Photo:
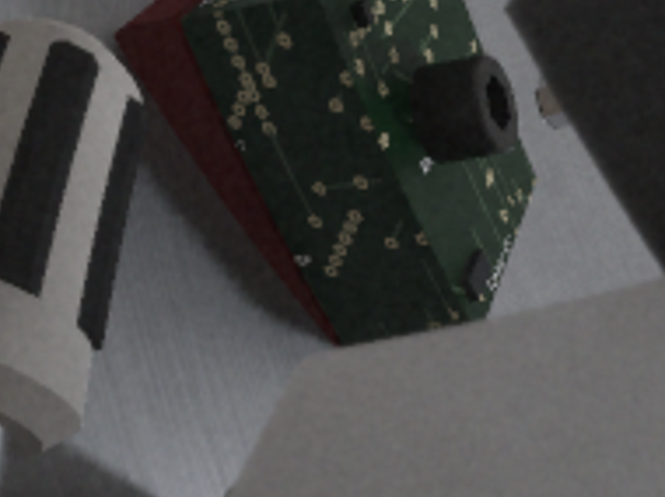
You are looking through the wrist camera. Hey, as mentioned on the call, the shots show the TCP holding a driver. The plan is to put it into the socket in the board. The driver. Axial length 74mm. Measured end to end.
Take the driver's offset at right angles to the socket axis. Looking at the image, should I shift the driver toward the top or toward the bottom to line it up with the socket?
Shift it toward the top of the image.

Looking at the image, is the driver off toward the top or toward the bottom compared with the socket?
It's off toward the bottom of the image.

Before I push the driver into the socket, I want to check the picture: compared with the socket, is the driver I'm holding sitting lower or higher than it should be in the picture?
lower

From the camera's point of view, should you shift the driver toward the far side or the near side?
The far side

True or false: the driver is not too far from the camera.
True
